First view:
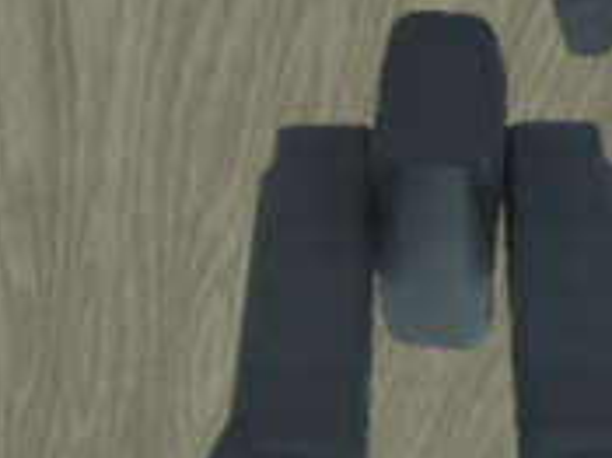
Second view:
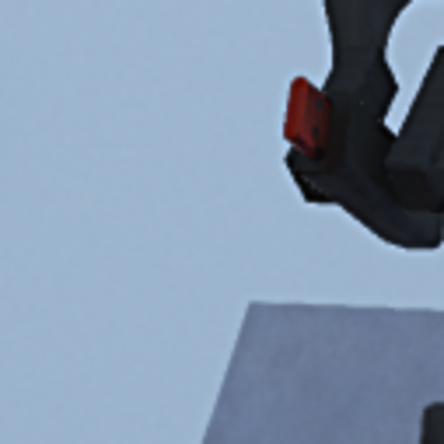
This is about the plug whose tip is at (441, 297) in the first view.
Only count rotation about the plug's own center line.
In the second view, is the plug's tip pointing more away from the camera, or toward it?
Toward
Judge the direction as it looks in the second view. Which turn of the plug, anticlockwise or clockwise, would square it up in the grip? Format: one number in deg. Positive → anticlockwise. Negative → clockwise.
-6
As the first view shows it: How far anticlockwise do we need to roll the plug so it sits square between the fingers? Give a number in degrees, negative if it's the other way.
6
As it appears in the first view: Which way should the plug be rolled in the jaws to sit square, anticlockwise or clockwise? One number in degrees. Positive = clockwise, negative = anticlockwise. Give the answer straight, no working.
-6
